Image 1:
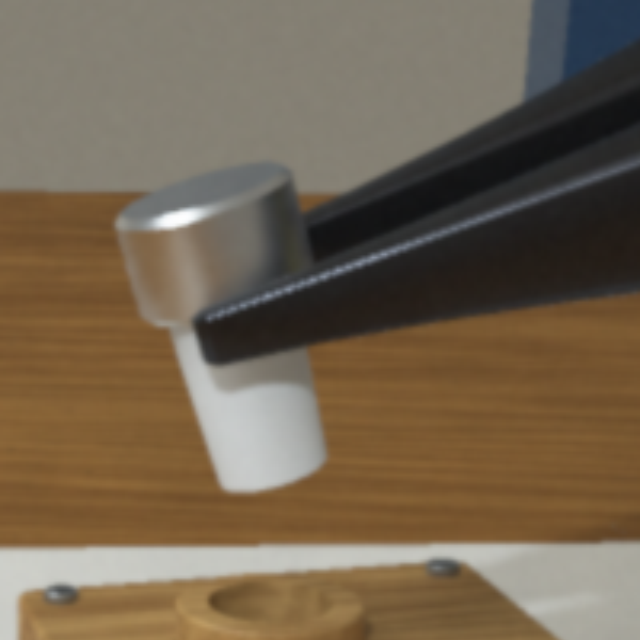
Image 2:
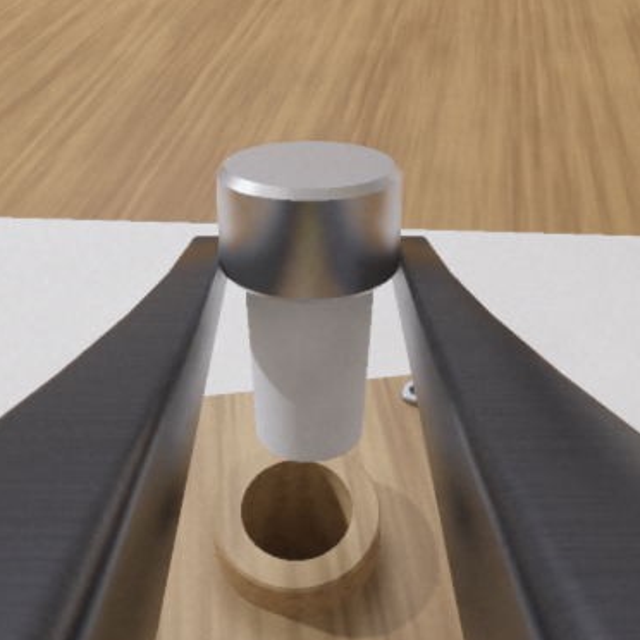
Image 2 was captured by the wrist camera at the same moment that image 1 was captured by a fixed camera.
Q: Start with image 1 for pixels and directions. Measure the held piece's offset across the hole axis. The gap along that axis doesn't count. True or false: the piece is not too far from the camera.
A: False
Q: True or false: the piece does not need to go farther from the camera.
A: True
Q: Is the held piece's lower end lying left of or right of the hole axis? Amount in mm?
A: Left, 0.4 mm
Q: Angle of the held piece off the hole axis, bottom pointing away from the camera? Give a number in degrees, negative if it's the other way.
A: 3
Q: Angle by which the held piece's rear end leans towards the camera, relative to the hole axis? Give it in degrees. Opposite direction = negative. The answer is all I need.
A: 3
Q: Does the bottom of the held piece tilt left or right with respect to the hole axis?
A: Right
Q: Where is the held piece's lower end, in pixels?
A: (273, 469)
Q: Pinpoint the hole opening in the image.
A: (270, 602)
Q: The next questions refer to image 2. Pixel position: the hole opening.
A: (296, 507)
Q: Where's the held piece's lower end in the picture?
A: (309, 428)
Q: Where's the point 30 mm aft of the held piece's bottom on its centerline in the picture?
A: (309, 213)
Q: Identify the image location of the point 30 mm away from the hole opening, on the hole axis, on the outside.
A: (293, 360)
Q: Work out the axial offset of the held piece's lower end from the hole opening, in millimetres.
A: 17.2 mm
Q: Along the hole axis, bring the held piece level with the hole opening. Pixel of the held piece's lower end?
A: (310, 507)
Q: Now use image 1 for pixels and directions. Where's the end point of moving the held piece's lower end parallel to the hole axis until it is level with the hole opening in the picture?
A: (267, 597)
